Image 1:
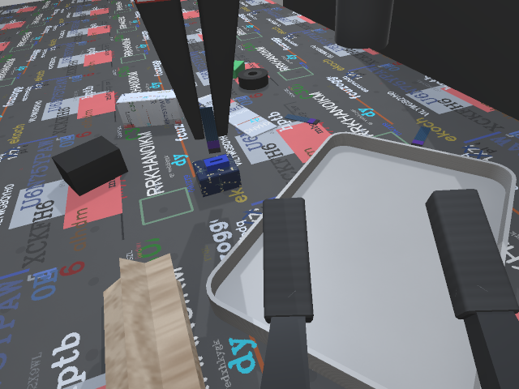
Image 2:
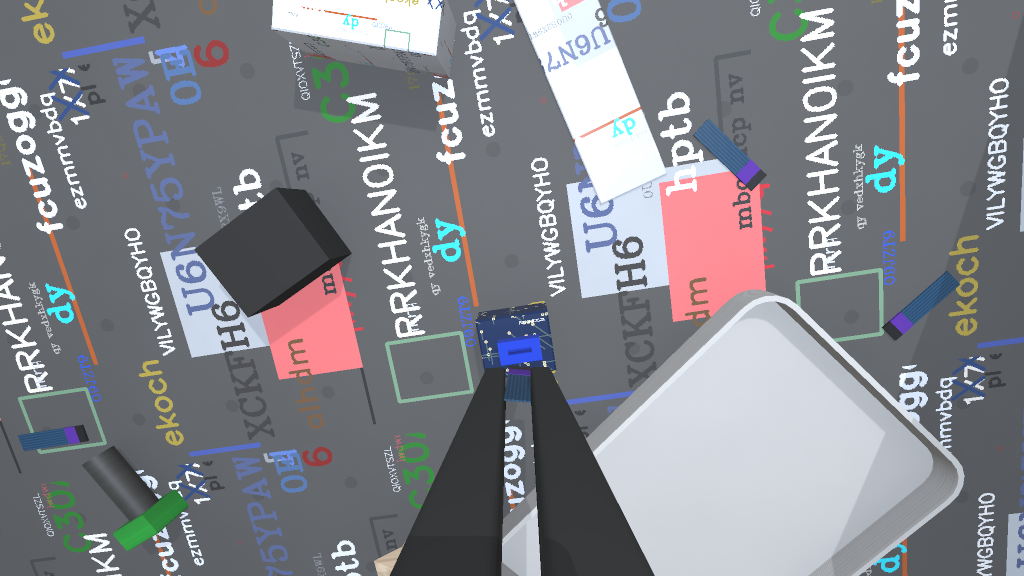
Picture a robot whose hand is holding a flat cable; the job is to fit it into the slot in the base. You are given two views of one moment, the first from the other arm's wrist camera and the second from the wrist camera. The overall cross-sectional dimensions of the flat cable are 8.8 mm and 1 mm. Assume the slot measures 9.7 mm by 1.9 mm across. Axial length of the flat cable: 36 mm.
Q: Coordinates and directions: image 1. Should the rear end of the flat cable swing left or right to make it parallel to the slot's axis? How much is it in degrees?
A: 1° right
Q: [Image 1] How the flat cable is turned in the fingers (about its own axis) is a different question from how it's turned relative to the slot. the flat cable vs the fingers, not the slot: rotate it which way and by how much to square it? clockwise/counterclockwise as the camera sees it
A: counterclockwise, 5°
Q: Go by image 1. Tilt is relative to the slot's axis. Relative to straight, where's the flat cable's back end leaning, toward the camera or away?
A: It's leaning away from the camera.
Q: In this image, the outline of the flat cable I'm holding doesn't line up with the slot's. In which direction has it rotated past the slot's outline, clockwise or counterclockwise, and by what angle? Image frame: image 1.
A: Clockwise, 13°.
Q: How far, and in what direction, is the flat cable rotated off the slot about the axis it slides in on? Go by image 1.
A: 13 degrees clockwise
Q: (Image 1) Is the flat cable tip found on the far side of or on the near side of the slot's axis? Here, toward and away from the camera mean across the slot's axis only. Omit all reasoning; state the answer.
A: near side
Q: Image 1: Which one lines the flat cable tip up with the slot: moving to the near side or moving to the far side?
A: far side
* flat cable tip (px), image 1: (215, 152)
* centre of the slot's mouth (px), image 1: (216, 160)
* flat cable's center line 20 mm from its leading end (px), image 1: (210, 128)
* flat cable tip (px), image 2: (520, 367)
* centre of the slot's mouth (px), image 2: (519, 351)
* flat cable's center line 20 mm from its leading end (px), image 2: (518, 384)
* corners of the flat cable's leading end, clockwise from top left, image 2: (509, 365), (531, 367), (531, 369), (509, 368)
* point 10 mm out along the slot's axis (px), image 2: (519, 359)
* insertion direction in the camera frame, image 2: [0.03, -0.18, 0.98]
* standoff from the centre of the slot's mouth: 9.2 mm
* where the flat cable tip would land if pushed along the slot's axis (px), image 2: (520, 359)
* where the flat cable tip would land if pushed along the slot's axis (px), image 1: (217, 162)
